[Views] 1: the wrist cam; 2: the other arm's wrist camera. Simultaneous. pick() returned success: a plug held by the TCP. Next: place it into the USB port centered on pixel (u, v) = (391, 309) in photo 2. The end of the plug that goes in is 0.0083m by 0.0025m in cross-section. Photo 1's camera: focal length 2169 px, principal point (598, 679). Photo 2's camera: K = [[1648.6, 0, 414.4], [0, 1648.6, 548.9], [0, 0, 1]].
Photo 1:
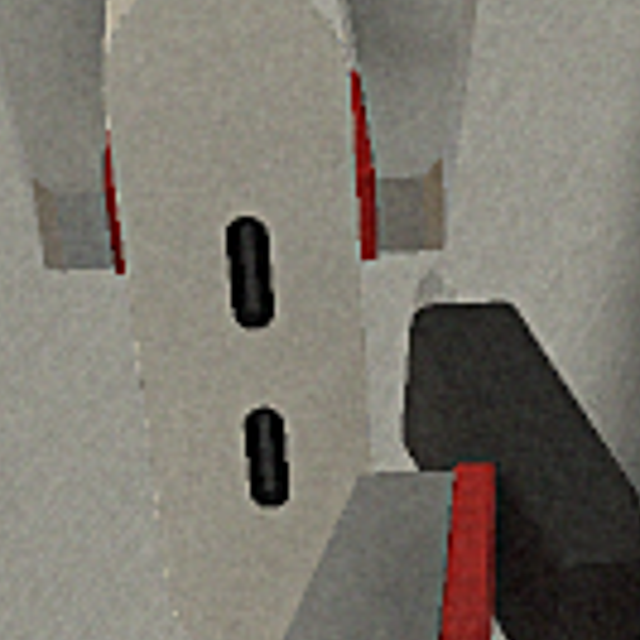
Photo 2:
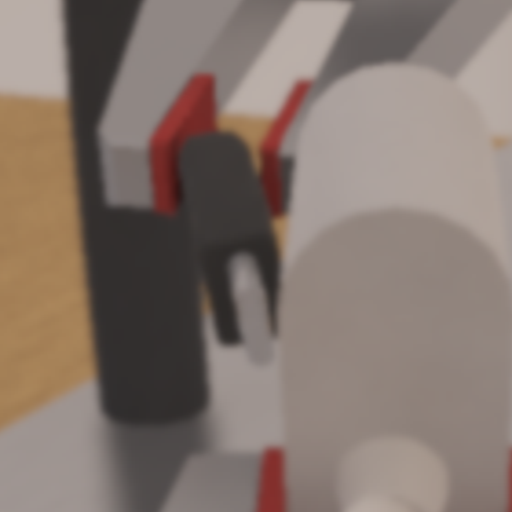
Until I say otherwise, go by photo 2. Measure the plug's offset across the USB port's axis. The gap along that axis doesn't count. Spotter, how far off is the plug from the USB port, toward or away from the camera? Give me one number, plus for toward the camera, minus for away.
-4.4 mm
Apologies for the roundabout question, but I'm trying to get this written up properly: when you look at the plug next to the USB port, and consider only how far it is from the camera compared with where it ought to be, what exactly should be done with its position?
Move it closer to the camera
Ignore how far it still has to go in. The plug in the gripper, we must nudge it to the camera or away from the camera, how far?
To the camera, 4.4 mm.
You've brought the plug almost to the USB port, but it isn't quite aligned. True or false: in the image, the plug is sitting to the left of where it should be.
True
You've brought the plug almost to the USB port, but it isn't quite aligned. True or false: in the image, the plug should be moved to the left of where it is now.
False
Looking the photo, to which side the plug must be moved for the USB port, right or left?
Right
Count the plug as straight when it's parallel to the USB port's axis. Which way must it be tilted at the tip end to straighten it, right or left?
left
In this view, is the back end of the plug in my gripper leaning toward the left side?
Yes
